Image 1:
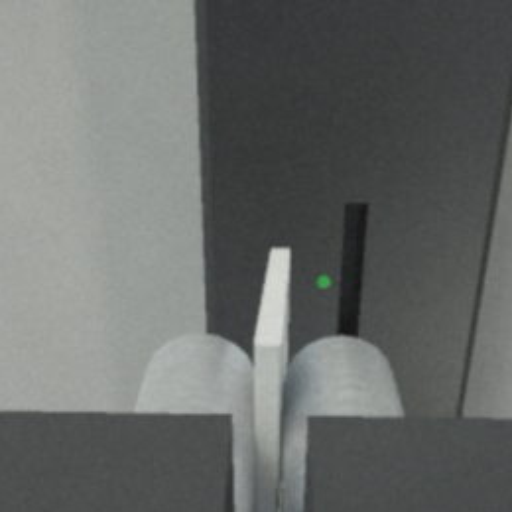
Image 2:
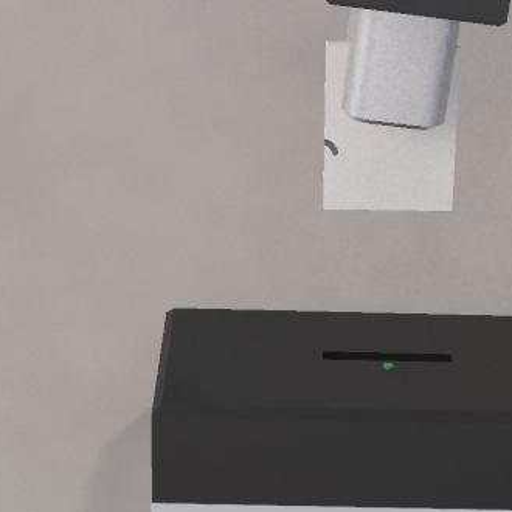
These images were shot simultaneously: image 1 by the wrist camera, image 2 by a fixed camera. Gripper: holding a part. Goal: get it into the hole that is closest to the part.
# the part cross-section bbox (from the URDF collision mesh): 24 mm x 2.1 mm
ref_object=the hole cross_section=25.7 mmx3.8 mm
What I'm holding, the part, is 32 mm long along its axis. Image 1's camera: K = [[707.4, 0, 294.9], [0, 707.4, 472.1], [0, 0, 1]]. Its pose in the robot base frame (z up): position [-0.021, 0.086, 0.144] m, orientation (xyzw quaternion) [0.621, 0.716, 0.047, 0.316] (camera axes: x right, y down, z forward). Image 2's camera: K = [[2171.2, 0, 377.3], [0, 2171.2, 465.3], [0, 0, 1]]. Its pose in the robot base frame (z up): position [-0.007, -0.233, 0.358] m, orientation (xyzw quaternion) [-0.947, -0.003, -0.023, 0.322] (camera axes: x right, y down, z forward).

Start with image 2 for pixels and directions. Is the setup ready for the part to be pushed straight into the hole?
No. Swing the part's tail end 2° away from the camera, pivoting on its leading end. Move the part 1.2 mm right and 12.7 mm away from the camera. Then slide it straight in.
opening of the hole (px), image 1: (351, 282)
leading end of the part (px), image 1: (279, 346)
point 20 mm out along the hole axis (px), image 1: (363, 320)
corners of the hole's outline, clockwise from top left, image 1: (345, 202), (368, 203), (356, 353), (335, 352)
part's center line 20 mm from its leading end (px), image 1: (272, 415)
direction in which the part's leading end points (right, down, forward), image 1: [0.01, -0.50, 0.86]
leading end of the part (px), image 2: (387, 208)
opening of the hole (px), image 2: (387, 356)
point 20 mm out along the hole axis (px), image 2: (391, 263)
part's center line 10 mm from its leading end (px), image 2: (389, 158)
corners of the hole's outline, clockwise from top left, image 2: (322, 351), (451, 354), (452, 362), (323, 359)
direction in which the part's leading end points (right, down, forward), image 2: [-0.03, 0.87, 0.50]
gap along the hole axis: 36.2 mm
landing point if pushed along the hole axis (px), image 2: (380, 383)
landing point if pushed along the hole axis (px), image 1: (277, 269)

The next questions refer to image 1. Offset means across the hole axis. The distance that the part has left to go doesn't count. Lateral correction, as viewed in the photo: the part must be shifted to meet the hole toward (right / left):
Right
